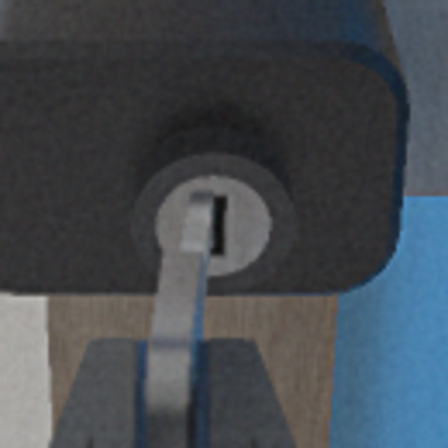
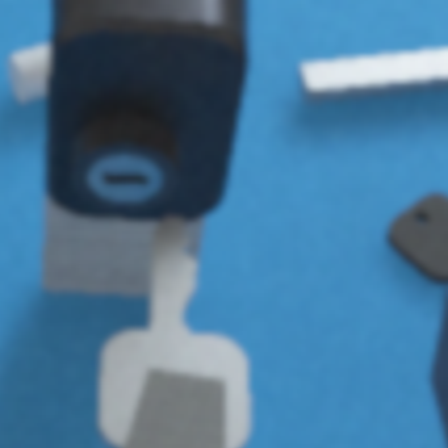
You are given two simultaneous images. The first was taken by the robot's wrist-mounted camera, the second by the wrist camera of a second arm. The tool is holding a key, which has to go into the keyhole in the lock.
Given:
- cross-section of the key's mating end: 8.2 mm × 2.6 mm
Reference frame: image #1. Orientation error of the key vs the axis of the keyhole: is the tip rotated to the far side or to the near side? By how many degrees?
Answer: 0°
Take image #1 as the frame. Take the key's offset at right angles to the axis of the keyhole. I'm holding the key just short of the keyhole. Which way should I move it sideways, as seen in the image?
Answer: Right.
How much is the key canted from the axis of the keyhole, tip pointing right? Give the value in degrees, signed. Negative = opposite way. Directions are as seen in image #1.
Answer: 4
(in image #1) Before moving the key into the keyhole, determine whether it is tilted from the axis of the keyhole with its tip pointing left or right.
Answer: right
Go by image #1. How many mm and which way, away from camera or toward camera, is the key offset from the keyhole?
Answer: 9.6 mm toward the camera.
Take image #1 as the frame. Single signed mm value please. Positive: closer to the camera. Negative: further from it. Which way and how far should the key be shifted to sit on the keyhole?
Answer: -9.6
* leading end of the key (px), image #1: (202, 200)
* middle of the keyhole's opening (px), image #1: (213, 226)
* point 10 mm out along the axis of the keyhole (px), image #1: (214, 268)
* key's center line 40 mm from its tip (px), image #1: (176, 402)
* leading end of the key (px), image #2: (175, 221)
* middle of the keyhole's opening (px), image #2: (125, 178)
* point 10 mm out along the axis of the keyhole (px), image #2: (123, 220)
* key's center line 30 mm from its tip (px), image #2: (174, 349)
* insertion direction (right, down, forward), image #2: [0.05, -0.80, 0.60]
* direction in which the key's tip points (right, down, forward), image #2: [0.05, -0.75, 0.66]
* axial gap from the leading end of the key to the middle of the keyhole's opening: 10.8 mm
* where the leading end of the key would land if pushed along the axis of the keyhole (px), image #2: (175, 176)
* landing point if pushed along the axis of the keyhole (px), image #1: (201, 157)
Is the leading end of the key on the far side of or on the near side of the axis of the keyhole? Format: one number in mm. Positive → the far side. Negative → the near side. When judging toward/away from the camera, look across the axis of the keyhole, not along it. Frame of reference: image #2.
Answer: -1.0
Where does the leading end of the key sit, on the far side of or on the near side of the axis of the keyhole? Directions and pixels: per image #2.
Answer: near side
